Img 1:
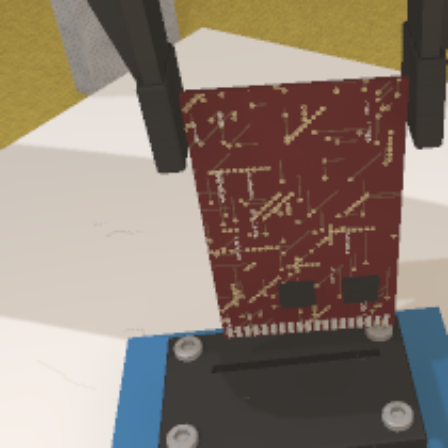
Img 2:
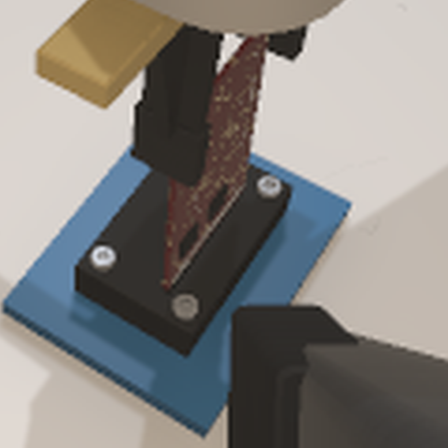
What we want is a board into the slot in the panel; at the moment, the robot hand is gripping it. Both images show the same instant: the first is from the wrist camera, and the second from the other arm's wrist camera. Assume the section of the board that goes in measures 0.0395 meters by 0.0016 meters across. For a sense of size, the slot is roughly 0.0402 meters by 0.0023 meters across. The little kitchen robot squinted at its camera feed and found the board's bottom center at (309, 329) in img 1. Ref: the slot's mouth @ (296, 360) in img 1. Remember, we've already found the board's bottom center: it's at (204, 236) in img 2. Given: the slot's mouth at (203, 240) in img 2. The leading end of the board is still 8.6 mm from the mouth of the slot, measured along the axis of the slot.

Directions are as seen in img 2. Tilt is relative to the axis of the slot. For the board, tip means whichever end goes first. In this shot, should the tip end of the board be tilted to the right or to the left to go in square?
It should be tilted to the left.
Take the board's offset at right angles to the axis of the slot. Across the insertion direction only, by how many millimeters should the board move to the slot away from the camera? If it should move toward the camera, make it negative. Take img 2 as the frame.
+4 mm
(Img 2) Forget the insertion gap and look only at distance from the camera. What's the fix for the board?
Move it away from the camera.
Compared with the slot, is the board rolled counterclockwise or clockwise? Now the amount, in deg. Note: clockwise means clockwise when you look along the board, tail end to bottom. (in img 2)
1 degree clockwise
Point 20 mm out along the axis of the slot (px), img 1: (289, 301)
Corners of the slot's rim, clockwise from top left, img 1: (211, 365), (378, 348), (380, 355), (211, 373)
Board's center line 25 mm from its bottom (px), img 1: (304, 252)
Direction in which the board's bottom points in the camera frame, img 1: [0.03, 0.74, 0.68]
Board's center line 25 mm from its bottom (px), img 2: (211, 180)
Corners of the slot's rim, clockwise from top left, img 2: (234, 189), (241, 193), (169, 295), (161, 290)
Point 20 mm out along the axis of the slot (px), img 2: (212, 199)
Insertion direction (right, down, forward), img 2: [0.02, 0.58, 0.82]
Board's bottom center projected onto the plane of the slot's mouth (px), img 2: (201, 253)
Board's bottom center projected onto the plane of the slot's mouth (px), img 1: (311, 354)
